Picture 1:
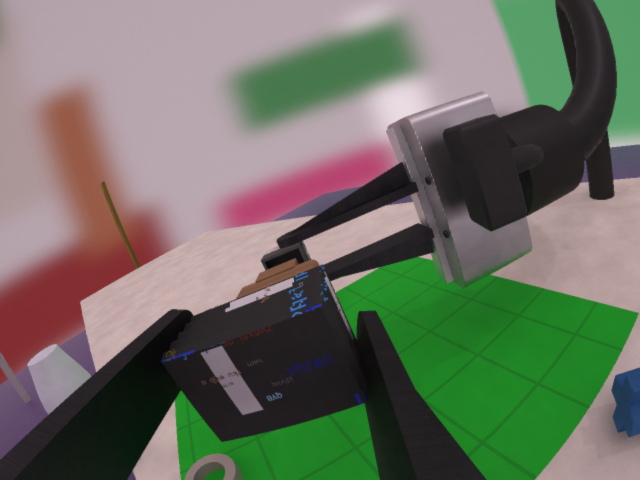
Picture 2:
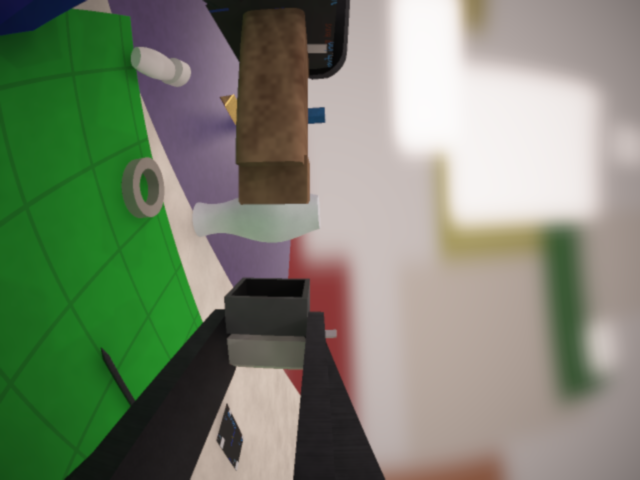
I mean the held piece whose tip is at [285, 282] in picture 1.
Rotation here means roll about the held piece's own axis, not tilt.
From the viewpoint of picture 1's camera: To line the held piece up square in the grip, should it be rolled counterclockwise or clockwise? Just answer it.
clockwise

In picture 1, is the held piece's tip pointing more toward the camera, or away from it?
away
